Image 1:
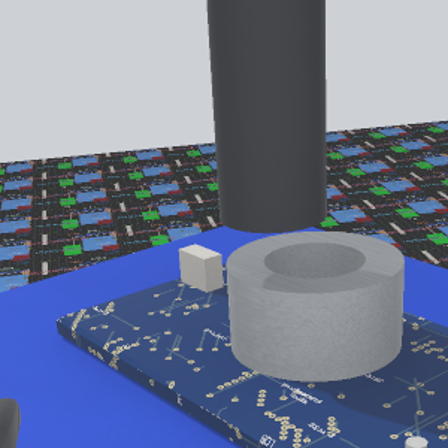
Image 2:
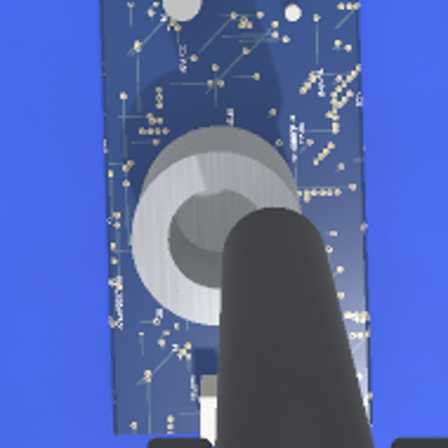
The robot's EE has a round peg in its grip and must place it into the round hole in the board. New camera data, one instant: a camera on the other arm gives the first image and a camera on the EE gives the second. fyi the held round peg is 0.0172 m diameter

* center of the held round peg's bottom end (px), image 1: (273, 216)
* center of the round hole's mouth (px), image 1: (314, 259)
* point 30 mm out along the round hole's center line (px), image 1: (312, 79)
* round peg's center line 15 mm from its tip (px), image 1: (270, 121)
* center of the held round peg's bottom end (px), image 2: (274, 259)
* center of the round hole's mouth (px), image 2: (217, 238)
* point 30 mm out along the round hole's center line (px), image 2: (213, 329)
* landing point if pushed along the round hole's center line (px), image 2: (271, 233)
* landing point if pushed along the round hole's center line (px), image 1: (275, 274)
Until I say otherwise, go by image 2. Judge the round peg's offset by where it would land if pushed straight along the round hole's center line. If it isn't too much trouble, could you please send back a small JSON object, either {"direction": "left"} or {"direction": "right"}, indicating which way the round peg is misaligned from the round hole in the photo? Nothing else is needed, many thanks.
{"direction": "right"}
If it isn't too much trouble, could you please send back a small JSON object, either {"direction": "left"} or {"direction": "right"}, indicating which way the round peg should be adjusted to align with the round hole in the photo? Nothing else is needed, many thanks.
{"direction": "left"}
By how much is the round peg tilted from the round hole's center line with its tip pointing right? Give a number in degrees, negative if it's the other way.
0
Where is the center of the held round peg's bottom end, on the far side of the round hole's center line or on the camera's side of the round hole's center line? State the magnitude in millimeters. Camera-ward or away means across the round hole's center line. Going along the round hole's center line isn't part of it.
camera's side, 0.6 mm
